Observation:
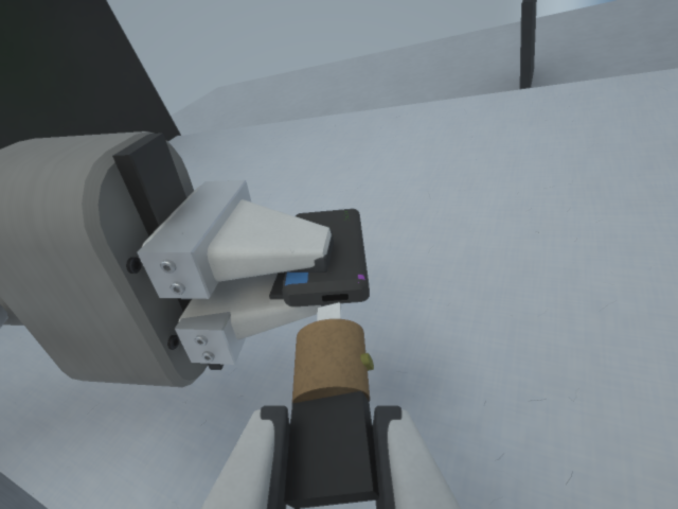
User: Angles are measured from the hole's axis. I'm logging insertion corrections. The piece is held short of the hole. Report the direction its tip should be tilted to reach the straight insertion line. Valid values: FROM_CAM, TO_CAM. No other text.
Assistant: FROM_CAM
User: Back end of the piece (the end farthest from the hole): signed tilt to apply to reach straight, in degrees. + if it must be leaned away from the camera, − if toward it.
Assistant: -8°
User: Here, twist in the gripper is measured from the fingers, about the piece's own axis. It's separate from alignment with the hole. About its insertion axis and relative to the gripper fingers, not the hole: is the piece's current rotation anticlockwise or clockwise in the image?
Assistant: anticlockwise
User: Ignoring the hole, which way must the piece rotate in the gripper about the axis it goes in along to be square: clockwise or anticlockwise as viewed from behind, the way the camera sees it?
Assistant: clockwise
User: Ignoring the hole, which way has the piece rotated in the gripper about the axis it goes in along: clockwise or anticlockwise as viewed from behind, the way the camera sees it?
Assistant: anticlockwise
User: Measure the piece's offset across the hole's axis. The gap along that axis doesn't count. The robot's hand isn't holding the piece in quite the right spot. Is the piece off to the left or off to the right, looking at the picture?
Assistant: It's off to the left.
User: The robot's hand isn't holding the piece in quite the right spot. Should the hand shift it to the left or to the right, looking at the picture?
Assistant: It should shift it to the right.
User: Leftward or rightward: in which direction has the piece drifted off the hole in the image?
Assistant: Leftward
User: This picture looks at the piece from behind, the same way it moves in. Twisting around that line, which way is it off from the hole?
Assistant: Counterclockwise.
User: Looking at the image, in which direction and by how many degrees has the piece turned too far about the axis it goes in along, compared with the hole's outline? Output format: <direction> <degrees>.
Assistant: counterclockwise 15
